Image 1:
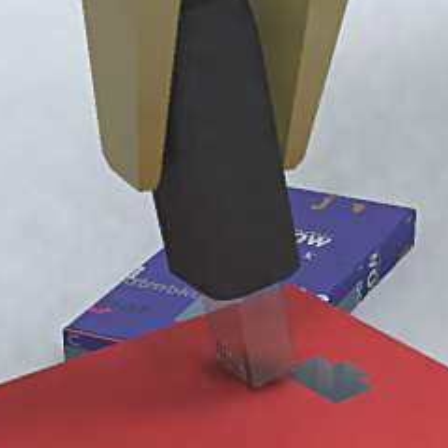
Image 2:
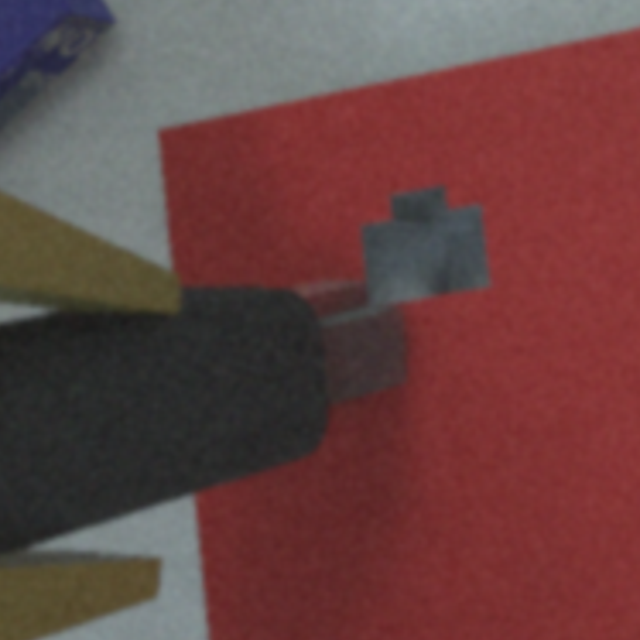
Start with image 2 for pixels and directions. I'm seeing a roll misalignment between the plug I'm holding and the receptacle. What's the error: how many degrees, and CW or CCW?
9° CW

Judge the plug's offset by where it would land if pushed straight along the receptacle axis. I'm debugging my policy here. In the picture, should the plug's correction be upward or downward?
Upward

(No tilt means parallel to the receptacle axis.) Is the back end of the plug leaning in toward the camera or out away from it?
away

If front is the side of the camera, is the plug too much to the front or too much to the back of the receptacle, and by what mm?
Too much to the back, 6.2 mm.

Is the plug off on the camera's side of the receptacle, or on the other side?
the other side

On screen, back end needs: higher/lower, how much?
Higher, 10°

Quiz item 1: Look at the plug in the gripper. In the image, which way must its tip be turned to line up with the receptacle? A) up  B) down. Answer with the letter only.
B

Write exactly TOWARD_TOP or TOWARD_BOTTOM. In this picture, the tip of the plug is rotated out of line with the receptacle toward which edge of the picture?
TOWARD_TOP
